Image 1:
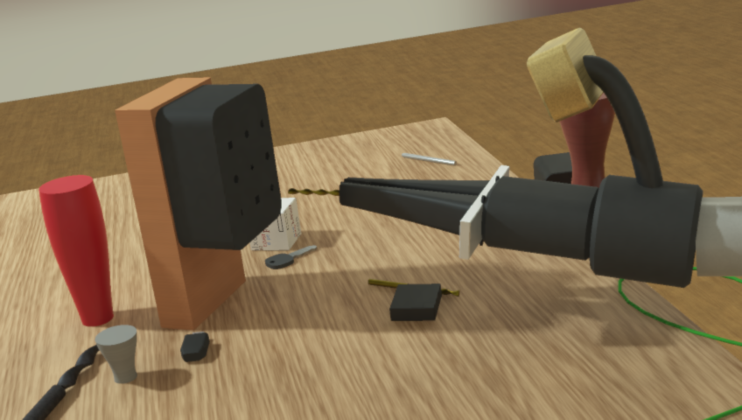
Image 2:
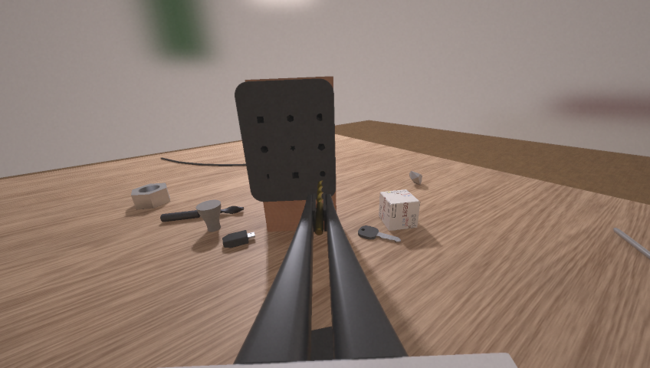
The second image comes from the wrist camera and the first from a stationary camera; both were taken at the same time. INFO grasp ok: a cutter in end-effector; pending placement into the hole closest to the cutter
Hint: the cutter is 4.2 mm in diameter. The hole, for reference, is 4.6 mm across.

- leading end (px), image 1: (288, 191)
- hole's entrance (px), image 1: (272, 187)
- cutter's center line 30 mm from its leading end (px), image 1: (331, 192)
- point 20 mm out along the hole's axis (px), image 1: (300, 188)
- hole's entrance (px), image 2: (322, 174)
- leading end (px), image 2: (320, 182)
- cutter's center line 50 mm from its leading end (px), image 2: (319, 215)
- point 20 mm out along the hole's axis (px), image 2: (323, 183)
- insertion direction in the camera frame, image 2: [-0.02, -0.38, 0.92]
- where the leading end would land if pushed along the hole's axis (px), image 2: (320, 175)
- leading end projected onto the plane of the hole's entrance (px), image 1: (271, 190)

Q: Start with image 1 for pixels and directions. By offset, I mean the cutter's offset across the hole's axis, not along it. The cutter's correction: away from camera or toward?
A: Away from the camera.

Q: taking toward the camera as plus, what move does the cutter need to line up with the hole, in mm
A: -1.2 mm
